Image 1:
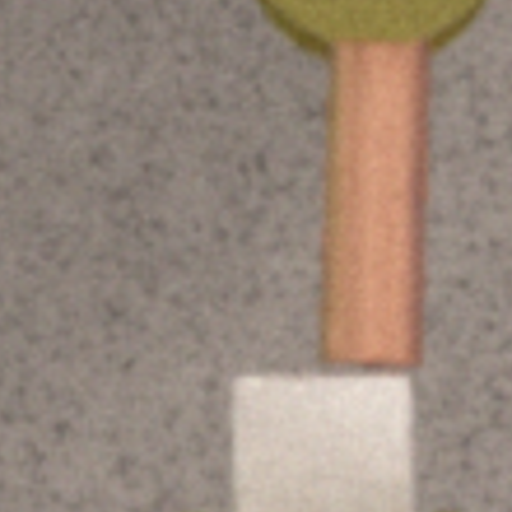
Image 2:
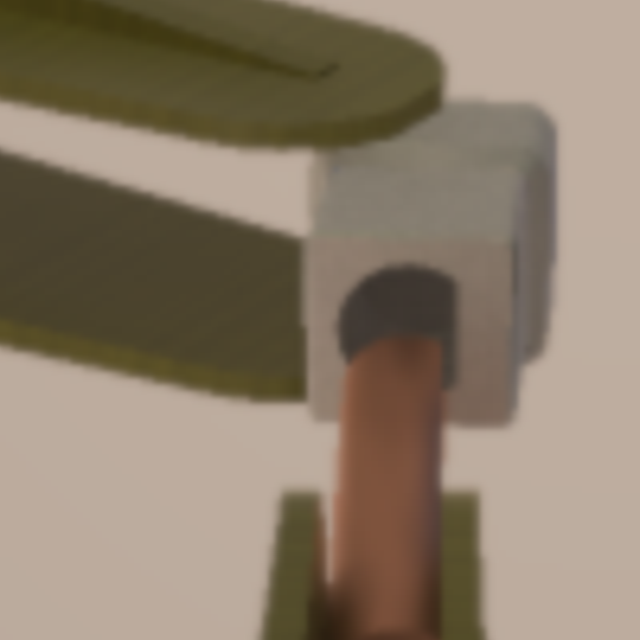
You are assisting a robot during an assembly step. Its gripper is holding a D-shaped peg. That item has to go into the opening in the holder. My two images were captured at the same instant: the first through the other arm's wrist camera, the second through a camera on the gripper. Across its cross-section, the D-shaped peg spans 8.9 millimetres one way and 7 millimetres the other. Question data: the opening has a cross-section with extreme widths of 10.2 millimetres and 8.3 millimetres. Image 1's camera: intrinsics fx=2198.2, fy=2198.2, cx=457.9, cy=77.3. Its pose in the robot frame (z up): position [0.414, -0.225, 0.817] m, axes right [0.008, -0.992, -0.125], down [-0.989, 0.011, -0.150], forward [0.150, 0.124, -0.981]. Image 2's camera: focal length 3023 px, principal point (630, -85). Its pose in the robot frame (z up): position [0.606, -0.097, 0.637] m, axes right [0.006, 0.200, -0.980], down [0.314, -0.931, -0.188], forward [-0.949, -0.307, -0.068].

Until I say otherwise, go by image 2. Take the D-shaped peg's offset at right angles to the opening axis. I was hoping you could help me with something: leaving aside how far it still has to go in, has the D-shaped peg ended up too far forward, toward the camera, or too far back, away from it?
back

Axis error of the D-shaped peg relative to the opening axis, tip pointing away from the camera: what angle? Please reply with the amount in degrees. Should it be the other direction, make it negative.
-1.4

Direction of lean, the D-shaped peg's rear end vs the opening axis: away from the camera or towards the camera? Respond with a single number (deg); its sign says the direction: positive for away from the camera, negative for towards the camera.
1.4

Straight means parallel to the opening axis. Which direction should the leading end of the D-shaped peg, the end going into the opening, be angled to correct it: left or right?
right
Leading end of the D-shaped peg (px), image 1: (370, 364)
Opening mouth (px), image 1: (321, 376)
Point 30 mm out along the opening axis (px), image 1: (317, 26)
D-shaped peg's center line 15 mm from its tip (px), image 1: (375, 189)
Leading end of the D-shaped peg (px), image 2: (406, 392)
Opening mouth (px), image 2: (410, 332)
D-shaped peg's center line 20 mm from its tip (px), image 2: (401, 544)
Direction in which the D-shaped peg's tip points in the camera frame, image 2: [-0.06, -0.33, 0.94]
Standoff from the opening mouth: 0.9 mm
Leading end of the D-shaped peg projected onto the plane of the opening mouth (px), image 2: (407, 387)
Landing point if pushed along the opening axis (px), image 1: (370, 375)
